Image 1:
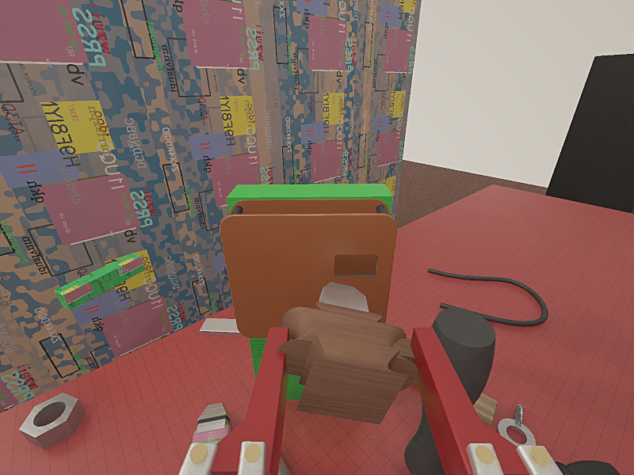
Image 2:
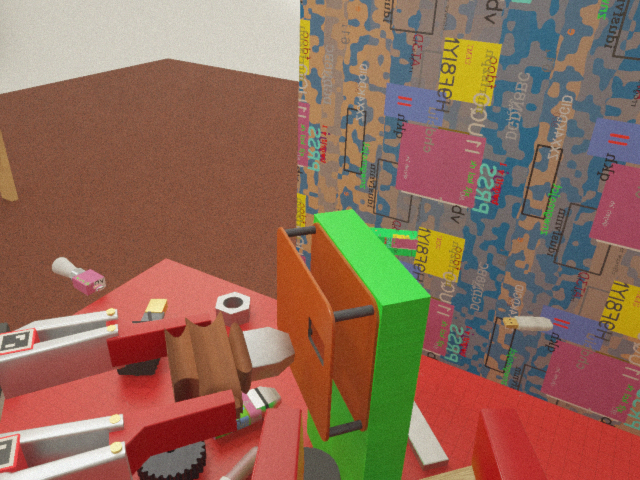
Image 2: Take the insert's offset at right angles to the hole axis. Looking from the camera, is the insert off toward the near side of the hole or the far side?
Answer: Far side

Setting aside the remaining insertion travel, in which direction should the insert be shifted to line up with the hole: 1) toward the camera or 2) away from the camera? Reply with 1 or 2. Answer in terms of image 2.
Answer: 1

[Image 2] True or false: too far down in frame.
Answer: True
